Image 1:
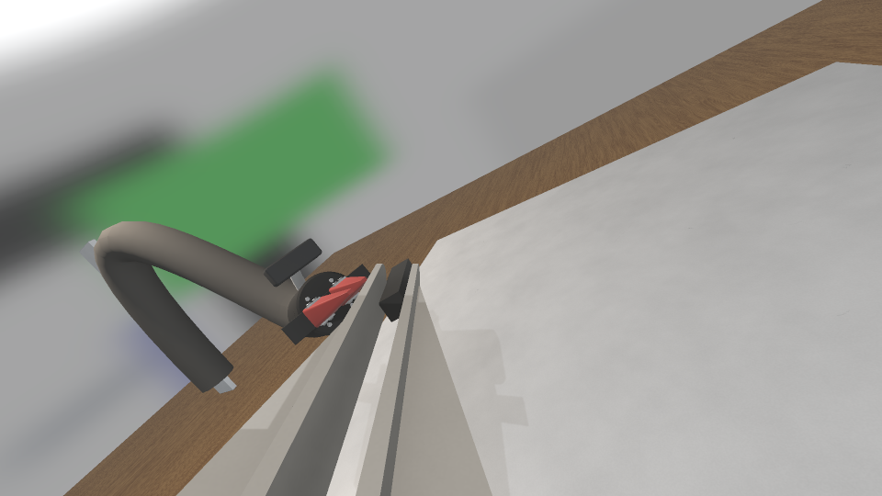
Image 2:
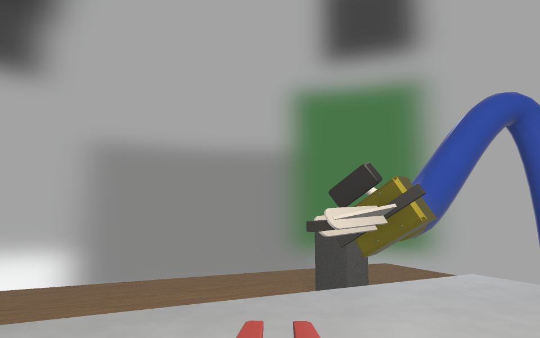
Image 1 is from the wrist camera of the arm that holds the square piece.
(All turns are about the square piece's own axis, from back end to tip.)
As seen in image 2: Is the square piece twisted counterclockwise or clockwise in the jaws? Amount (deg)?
clockwise, 31°

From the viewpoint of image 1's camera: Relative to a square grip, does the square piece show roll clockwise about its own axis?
no

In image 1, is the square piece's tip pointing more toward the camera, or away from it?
away
